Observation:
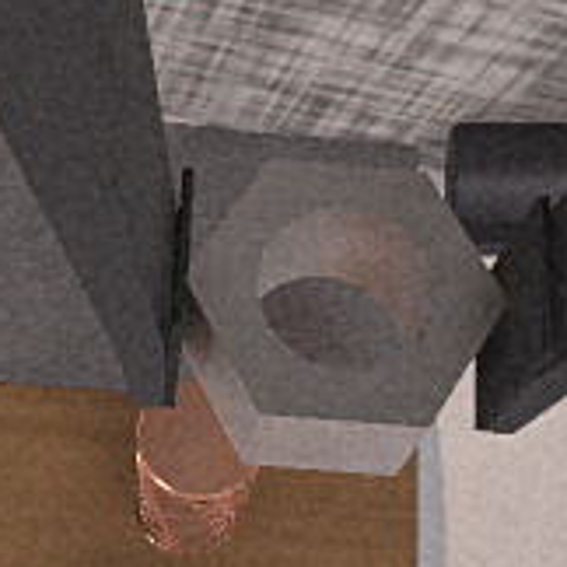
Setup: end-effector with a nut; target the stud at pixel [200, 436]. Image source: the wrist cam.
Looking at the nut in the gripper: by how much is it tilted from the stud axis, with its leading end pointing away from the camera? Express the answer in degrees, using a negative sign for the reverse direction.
-3

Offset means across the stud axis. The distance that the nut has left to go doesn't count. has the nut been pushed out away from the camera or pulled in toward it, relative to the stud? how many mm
pushed out away from the camera, 6.8 mm

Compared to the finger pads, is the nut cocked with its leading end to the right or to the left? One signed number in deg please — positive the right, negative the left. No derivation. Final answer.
-1

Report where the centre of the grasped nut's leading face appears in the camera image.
(321, 348)

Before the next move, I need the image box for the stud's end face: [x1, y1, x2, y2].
[139, 378, 261, 495]

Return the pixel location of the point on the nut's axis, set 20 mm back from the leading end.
(346, 289)

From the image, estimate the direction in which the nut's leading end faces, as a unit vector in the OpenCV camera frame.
[-0.06, 0.36, 0.93]

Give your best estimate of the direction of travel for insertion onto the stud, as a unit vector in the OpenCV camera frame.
[-0.04, 0.31, 0.95]

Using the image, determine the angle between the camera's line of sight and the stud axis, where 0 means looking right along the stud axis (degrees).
17 degrees

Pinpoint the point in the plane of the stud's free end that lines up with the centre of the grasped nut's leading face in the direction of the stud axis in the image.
(289, 425)

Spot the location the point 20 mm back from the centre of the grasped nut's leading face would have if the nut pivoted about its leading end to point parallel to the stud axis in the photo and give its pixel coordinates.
(344, 295)

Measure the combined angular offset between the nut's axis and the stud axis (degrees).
3 degrees
